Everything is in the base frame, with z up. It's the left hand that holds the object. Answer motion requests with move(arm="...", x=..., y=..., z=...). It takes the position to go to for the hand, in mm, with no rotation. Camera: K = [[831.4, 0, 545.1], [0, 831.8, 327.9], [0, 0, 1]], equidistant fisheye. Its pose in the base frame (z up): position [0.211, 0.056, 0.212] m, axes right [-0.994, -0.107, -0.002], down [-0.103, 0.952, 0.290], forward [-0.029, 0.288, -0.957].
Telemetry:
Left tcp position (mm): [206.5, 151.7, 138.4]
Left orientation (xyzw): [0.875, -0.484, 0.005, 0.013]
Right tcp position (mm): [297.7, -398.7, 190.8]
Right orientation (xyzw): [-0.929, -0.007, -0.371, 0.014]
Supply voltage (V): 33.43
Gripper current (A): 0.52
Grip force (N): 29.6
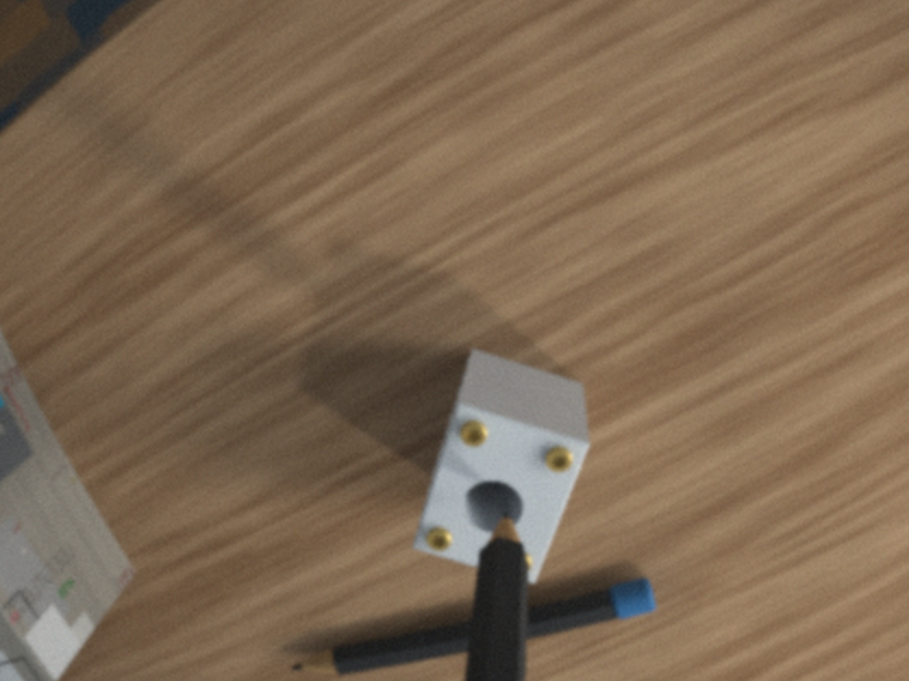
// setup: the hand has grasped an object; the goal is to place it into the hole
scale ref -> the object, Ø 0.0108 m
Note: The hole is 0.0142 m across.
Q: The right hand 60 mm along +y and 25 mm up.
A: move(arm="right", x=297.7, y=-338.7, z=215.8)
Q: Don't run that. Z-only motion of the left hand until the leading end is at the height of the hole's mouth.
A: move(arm="left", x=206.5, y=151.7, z=131.7)
